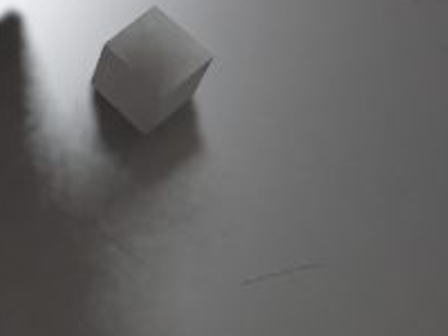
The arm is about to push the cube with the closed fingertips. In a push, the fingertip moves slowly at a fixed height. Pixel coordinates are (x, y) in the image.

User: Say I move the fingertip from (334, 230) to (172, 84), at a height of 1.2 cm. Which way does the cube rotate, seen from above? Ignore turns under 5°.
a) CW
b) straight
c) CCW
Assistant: b
